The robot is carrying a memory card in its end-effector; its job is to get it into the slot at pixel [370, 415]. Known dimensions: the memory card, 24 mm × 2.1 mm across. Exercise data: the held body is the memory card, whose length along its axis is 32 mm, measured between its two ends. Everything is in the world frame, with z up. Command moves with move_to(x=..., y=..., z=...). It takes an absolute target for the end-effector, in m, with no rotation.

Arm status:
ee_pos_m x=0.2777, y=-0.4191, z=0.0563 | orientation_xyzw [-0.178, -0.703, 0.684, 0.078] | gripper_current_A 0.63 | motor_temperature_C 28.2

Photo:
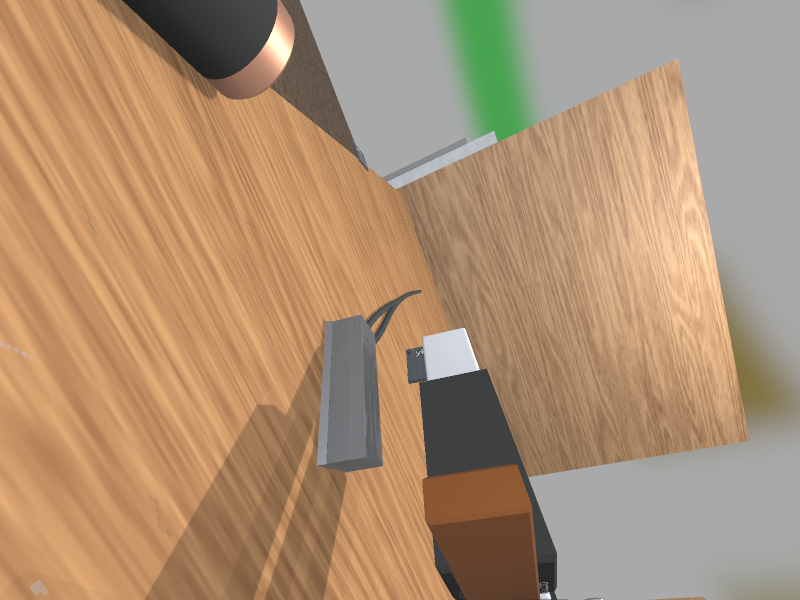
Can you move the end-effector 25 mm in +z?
move_to(x=0.2777, y=-0.4191, z=0.0813)
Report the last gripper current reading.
0.63 A
